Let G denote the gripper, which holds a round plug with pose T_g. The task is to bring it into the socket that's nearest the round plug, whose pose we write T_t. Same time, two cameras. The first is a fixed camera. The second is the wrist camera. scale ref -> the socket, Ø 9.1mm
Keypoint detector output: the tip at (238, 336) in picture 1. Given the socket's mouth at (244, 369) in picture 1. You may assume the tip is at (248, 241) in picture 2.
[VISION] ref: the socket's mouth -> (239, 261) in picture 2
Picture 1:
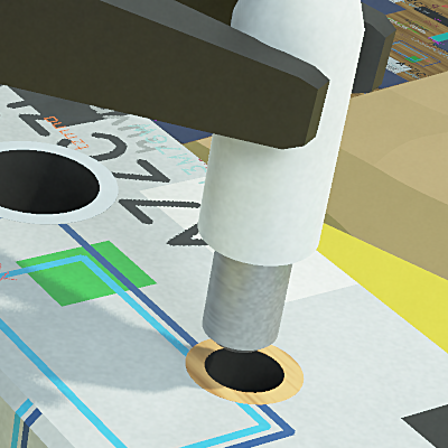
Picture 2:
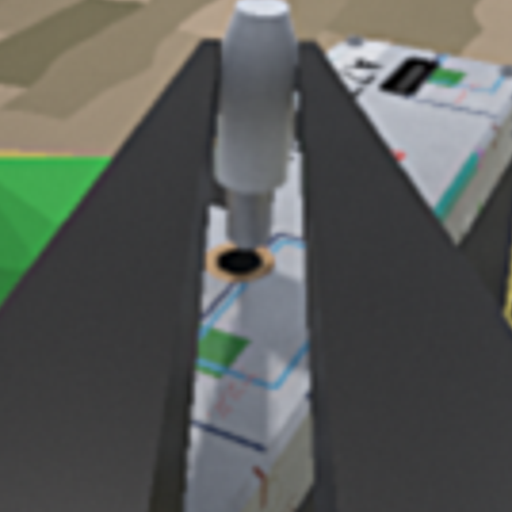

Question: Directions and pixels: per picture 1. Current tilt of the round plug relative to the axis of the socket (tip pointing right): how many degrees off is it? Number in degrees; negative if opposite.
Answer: 1
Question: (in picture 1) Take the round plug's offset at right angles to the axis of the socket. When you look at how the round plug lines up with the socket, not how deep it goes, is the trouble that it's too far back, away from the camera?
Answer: No
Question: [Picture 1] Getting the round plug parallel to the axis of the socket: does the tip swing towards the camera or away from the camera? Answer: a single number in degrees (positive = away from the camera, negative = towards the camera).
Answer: -3
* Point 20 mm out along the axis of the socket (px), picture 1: (276, 216)
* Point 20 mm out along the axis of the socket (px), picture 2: (238, 167)
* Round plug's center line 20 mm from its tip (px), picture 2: (254, 144)
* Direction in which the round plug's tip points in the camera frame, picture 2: [-0.05, 0.90, 0.43]
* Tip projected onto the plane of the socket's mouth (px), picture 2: (248, 264)
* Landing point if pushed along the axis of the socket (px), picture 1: (230, 373)
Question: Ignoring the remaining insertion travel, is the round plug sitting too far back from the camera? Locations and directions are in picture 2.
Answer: No.
